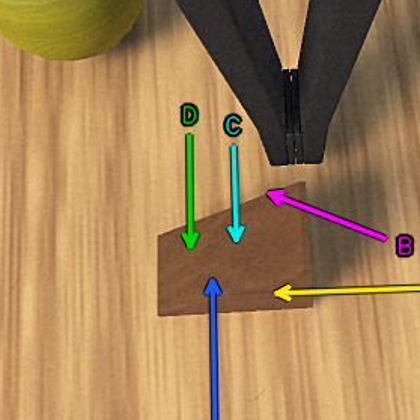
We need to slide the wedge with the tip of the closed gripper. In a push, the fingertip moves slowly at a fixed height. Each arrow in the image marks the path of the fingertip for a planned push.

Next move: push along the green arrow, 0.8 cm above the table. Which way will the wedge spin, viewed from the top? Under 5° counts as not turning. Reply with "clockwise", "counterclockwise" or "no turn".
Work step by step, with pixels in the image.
The push goes from (189, 135) to (190, 246).
In the image, it goes mostly down.
The center of mass is at (252, 259). Projected to the push's height, it's at (254, 264).
The push's line passes left of the center of mass.
Pushing down, left of the center of mass, turns it counterclockwise.
Answer: counterclockwise
